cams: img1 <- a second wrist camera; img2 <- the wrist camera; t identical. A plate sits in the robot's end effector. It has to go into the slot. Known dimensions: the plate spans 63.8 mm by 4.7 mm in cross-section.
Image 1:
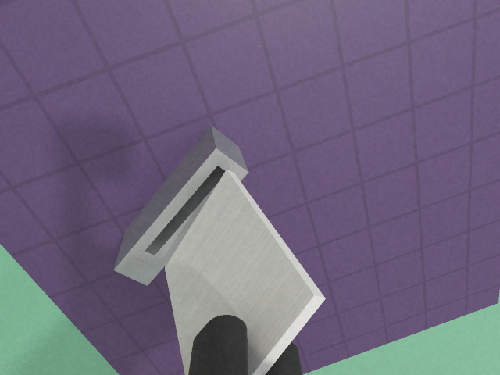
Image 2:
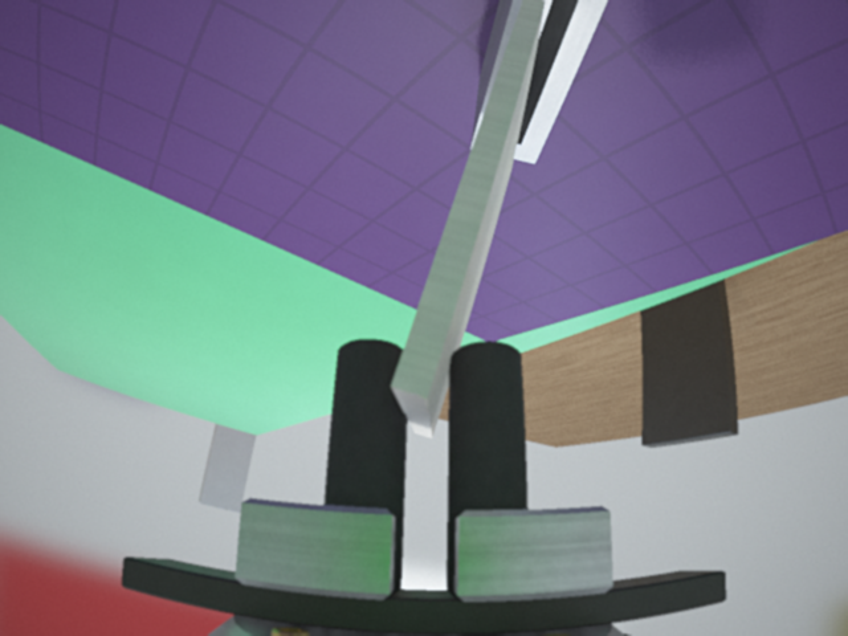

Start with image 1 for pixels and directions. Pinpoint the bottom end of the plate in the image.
(198, 221)
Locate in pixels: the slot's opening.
(184, 213)
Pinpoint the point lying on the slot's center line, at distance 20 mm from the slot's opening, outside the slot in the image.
(183, 234)
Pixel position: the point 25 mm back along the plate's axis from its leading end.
(209, 251)
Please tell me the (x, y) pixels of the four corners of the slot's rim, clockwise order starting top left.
(217, 165), (227, 172), (154, 255), (144, 250)
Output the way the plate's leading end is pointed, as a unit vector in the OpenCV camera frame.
[-0.34, -0.45, 0.83]
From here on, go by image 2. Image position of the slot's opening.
(541, 65)
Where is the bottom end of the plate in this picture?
(517, 96)
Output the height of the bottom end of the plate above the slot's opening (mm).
10 mm
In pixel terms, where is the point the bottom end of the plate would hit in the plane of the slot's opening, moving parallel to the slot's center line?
(518, 74)
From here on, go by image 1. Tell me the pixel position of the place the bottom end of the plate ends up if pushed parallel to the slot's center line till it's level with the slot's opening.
(197, 211)
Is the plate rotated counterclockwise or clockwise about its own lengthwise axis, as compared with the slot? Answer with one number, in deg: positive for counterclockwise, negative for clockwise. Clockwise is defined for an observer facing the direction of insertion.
7
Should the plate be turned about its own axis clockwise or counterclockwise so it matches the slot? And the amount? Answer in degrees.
Clockwise, 7 degrees
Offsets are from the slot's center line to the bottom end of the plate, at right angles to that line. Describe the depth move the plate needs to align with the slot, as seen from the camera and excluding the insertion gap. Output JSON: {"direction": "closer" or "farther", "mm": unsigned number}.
{"direction": "farther", "mm": 1}
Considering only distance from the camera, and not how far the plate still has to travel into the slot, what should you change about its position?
Move it farther from the camera
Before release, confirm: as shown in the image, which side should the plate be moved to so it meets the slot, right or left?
Left
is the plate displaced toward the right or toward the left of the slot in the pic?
toward the right
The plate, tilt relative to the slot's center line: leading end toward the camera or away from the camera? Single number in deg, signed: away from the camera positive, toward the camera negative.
0
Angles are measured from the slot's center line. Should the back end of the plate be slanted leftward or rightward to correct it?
It should be slanted leftward.
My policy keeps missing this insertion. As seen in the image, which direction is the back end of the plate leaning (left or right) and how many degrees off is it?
Right, 10 degrees
